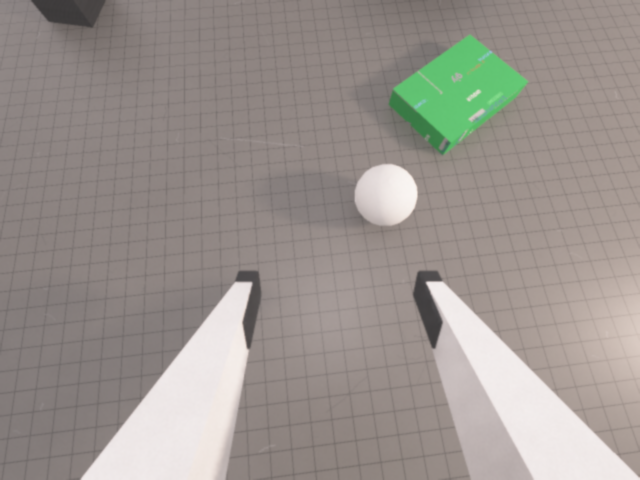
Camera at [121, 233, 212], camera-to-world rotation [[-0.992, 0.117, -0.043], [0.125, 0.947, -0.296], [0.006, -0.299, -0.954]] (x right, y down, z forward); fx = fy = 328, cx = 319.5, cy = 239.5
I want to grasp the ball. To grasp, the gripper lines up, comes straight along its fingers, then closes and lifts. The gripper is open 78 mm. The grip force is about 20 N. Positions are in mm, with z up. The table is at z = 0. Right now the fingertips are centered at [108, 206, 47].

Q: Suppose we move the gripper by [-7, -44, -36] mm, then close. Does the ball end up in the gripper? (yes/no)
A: no

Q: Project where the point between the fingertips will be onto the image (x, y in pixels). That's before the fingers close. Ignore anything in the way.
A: [336, 225]

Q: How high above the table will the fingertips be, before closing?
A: 11 mm
